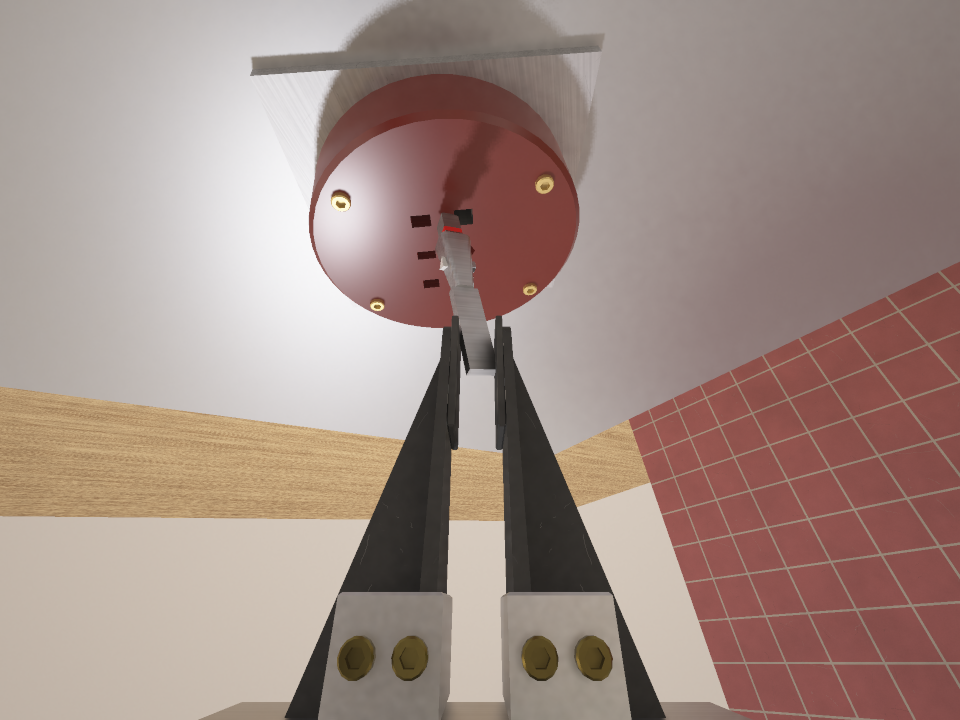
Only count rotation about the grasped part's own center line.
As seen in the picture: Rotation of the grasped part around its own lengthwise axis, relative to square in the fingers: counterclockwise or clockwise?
clockwise
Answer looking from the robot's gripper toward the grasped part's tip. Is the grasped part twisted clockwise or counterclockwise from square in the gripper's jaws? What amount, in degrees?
clockwise, 20°
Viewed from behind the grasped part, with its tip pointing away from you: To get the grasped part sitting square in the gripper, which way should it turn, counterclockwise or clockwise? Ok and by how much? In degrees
counterclockwise, 20°
